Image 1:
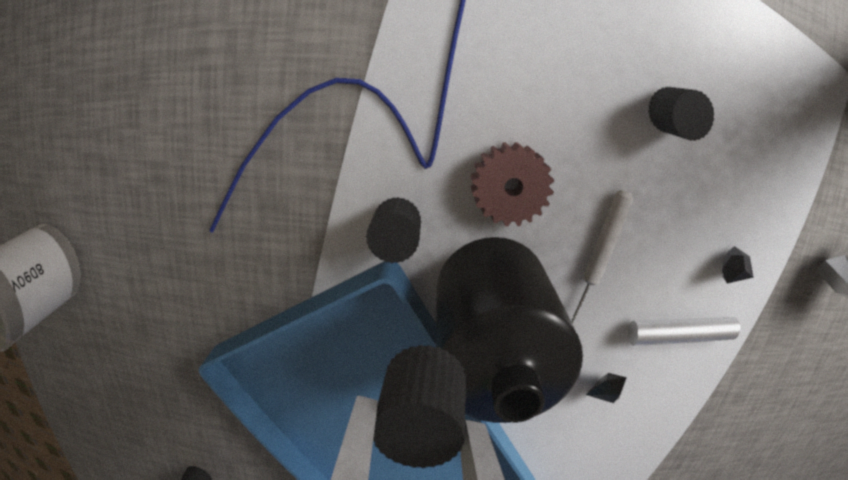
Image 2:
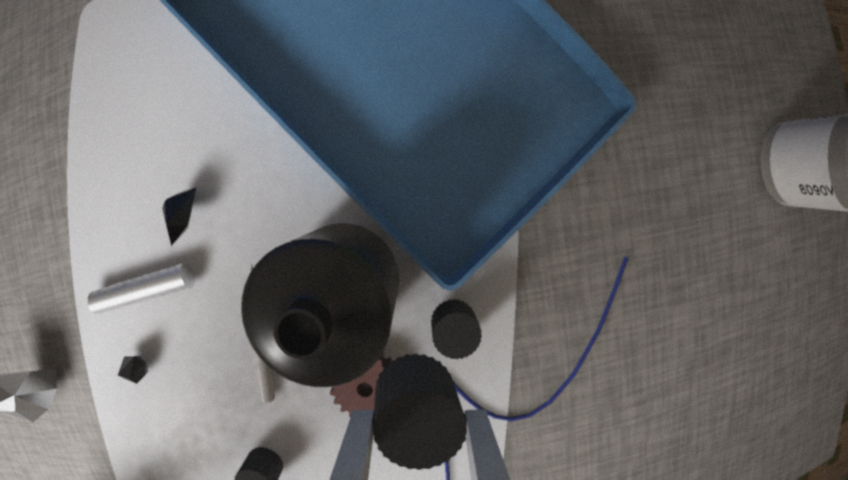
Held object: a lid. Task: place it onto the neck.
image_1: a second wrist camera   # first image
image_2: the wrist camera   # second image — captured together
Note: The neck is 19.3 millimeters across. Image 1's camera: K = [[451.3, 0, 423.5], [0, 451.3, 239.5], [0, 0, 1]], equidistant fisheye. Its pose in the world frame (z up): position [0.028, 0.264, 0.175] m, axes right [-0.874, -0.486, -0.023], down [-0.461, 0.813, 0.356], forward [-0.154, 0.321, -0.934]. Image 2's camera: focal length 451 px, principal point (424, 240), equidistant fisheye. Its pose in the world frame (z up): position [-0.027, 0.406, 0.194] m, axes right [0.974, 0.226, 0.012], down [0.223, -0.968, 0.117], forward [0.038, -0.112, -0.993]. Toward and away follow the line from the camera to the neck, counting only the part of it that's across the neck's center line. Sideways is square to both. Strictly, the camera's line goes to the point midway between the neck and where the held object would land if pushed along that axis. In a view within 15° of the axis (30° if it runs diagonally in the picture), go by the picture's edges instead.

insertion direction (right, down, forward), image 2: [-0.01, -0.12, 0.99]
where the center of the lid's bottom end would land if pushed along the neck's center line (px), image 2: (415, 373)

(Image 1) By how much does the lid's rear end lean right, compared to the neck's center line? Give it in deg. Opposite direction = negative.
-3
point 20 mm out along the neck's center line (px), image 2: (282, 355)
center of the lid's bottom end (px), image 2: (414, 389)
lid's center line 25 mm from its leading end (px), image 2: (420, 428)
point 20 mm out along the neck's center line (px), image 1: (528, 443)
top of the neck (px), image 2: (299, 334)
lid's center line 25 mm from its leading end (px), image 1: (418, 432)
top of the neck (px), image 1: (519, 405)
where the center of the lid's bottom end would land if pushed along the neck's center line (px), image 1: (426, 354)
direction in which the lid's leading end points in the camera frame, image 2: [-0.08, -0.11, 0.99]

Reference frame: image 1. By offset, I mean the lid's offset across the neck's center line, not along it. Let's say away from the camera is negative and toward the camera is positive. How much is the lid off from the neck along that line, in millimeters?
+29 mm

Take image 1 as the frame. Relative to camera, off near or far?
Near
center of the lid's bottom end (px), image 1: (425, 377)

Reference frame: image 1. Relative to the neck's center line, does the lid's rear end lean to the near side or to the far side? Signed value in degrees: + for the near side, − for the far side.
1
